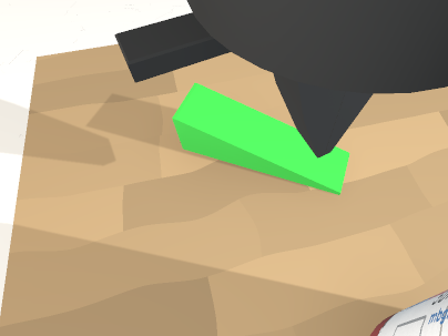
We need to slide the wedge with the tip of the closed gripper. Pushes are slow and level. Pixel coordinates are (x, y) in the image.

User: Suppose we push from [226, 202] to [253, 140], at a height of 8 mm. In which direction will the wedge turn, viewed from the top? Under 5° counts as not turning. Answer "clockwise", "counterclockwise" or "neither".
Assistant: counterclockwise
